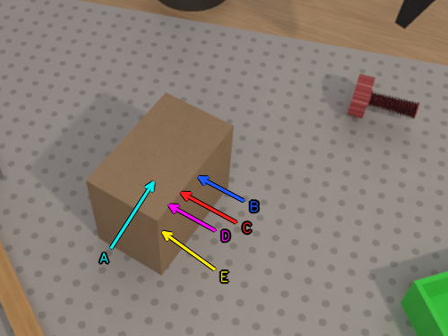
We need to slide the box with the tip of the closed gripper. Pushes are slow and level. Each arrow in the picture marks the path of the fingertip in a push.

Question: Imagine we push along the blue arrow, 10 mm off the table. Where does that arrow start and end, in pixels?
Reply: From [243, 200] to [199, 177]

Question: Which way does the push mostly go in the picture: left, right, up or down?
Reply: left

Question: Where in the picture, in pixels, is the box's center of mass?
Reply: [163, 184]

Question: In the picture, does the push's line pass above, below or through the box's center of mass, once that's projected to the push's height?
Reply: Above it

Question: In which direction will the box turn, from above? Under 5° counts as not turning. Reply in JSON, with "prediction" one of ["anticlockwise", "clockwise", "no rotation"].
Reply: {"prediction": "anticlockwise"}
